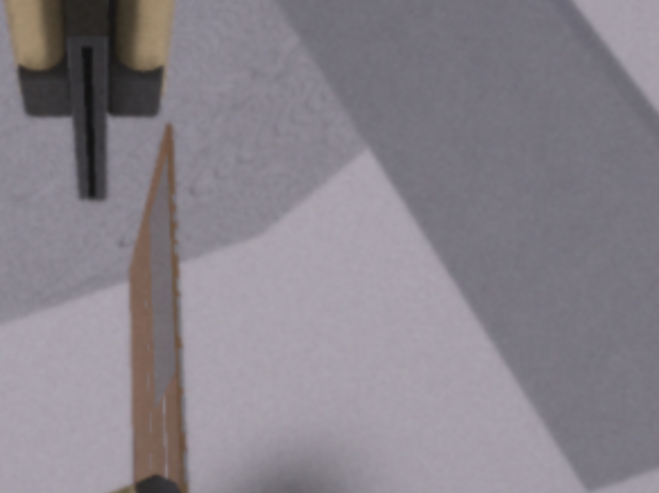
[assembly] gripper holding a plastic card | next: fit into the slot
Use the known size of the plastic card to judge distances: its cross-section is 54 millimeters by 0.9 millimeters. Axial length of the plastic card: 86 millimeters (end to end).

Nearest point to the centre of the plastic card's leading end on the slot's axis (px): [88, 206]
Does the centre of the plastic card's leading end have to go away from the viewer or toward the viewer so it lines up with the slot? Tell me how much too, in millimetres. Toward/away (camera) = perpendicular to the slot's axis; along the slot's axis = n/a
0.1 mm away
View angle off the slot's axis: 66°
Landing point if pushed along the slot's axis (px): [146, 134]
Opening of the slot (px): [90, 134]
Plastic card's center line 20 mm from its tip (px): [151, 342]
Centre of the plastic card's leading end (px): [147, 207]
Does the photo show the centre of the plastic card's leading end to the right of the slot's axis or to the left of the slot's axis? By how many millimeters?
8.5 mm right
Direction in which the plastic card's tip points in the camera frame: [-0.01, -0.89, 0.46]
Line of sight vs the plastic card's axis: 68°
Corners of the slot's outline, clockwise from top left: [81, 49], [92, 49], [96, 195], [88, 195]
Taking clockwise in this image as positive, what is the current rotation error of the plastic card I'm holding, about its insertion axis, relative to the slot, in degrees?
+4°
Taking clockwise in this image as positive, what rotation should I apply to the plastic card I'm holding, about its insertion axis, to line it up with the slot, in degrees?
-4°
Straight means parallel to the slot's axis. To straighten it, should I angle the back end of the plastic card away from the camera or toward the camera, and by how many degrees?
Away from the camera, 2 degrees
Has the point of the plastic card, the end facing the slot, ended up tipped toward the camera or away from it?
Away from it
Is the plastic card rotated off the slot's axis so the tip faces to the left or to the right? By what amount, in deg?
1° left
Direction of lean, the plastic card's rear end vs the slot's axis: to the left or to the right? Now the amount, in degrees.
1° right
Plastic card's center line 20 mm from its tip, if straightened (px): [148, 344]
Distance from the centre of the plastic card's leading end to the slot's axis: 8.5 mm
